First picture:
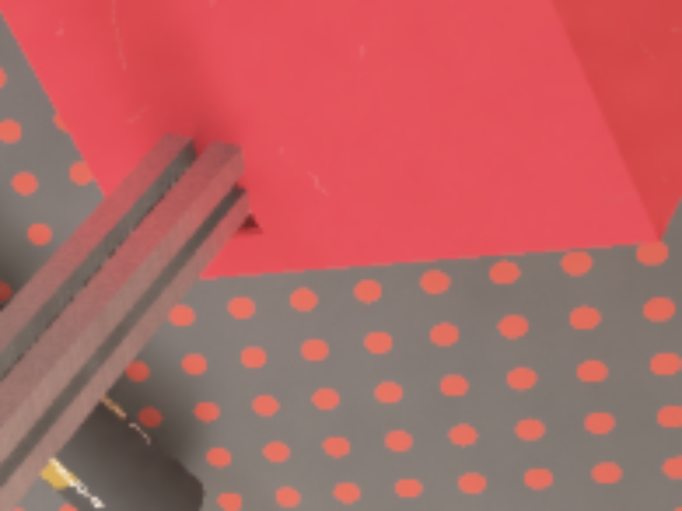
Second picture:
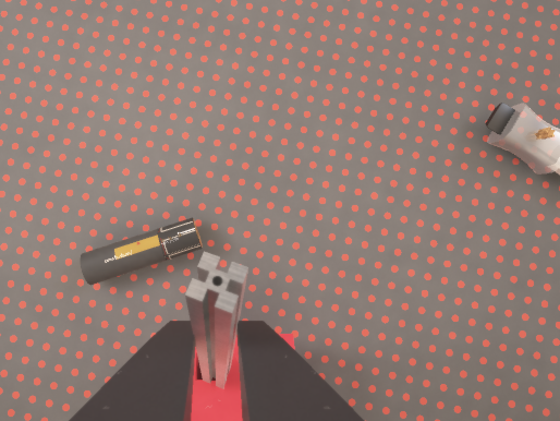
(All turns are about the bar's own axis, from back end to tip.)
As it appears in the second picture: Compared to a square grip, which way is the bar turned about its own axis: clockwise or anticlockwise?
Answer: clockwise
